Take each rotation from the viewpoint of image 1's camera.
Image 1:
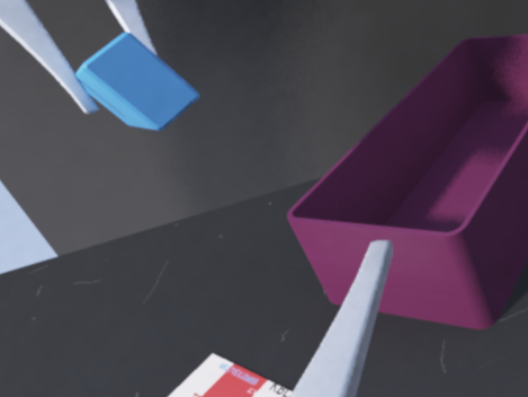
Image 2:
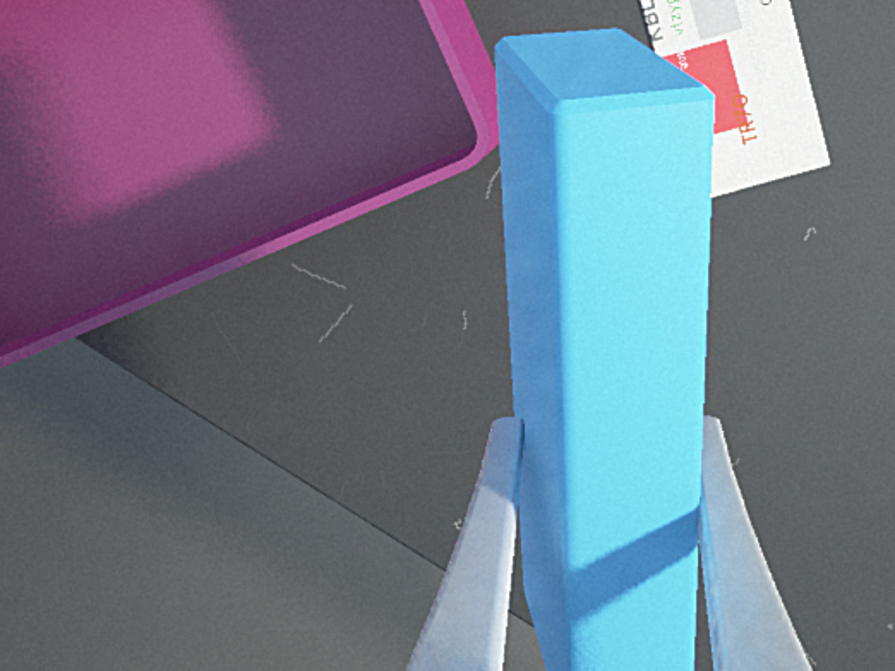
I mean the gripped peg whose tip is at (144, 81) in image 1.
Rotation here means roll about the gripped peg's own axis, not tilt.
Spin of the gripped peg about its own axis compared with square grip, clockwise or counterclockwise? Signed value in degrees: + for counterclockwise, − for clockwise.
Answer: 17
